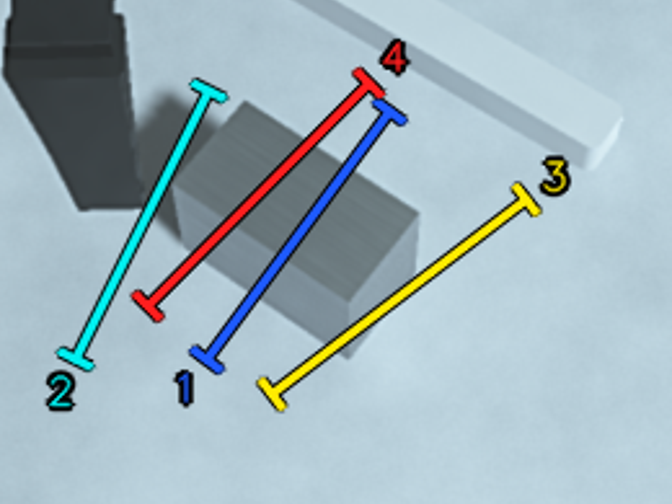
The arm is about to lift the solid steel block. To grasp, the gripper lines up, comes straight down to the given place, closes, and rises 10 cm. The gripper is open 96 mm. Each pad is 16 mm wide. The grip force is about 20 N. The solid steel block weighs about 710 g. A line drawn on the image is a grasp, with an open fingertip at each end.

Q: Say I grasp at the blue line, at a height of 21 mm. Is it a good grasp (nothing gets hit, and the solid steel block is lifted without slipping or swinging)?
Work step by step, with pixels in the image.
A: Open fingertips: (206, 359) and (389, 111)
Way in: clear.
The fingers overlap it by 22 mm from their tips.
Width at the pads: 34 mm
Once gripped, the pads press on it head-on.
Weight: about 710 g
Center of mass: (297, 231), 1 mm horizontally from the middle of where it's gripped
The pads can hold that.
Answer: Yes
